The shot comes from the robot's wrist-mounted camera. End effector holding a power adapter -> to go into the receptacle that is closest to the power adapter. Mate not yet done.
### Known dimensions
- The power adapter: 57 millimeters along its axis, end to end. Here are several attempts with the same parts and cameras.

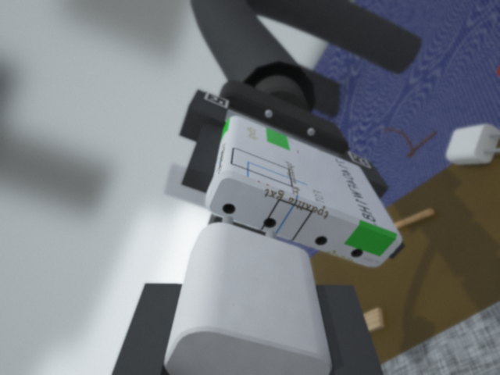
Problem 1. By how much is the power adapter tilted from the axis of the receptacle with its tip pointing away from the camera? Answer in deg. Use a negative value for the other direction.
0
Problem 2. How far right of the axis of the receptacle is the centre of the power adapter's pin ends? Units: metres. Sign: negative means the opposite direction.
0.0001
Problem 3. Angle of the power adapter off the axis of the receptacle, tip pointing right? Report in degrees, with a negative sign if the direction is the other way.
0
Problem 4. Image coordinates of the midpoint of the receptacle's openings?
(249, 216)

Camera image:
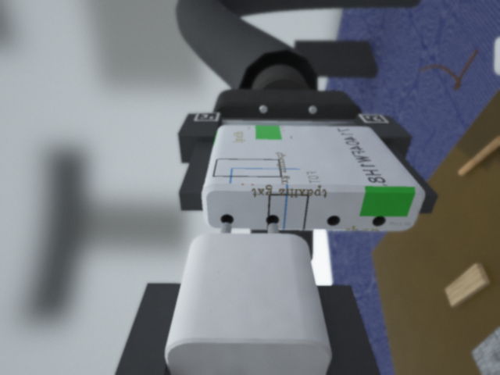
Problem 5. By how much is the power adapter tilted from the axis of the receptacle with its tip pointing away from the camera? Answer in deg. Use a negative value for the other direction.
0
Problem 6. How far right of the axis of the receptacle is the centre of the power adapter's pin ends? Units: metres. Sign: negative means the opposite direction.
0.0000
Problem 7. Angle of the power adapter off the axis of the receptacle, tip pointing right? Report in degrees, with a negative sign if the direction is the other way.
0
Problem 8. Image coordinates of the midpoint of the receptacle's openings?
(249, 219)

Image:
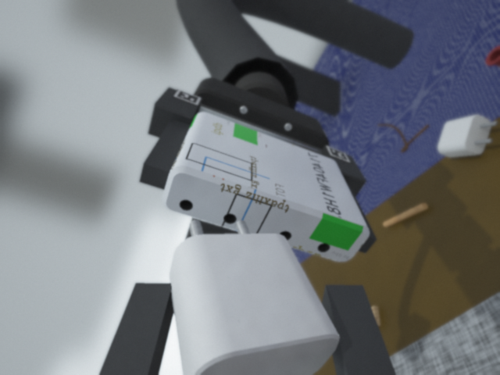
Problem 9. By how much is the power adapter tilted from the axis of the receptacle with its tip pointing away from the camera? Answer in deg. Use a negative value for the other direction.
-3
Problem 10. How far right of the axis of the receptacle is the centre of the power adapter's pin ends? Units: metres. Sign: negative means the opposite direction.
0.0046
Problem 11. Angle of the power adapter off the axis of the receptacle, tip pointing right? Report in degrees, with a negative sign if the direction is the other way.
-19
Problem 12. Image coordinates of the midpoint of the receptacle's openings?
(208, 212)

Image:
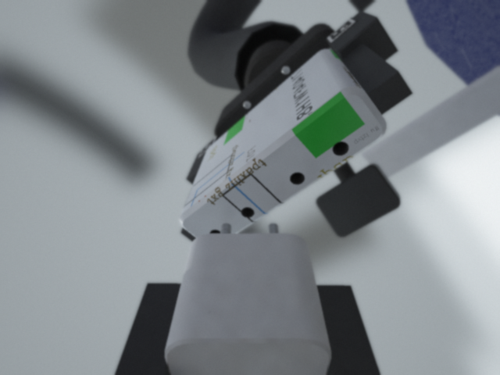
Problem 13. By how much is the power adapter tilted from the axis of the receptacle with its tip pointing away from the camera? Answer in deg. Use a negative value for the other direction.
2
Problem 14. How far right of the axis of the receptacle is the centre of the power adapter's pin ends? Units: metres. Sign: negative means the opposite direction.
0.0077
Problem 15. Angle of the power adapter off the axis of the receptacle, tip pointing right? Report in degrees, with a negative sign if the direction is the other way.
-4
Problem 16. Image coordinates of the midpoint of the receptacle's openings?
(231, 223)

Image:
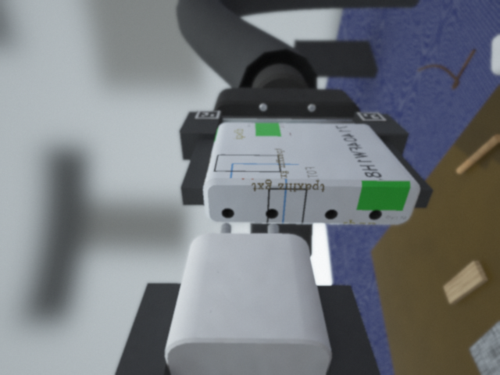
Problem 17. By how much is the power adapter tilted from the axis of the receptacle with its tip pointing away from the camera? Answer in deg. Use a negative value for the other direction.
0
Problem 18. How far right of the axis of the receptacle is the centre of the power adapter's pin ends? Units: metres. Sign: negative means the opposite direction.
0.0000
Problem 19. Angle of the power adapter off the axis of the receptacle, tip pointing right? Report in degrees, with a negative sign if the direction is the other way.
0
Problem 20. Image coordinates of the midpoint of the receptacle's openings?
(249, 213)

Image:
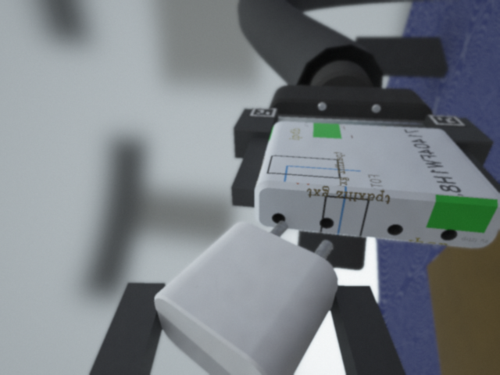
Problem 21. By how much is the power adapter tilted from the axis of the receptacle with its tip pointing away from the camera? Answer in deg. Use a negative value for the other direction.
0
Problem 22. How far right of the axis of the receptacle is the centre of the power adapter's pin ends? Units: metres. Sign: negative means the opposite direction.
0.0014
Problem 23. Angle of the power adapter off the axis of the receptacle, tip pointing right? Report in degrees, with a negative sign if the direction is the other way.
25
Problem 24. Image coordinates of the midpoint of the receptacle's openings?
(302, 220)
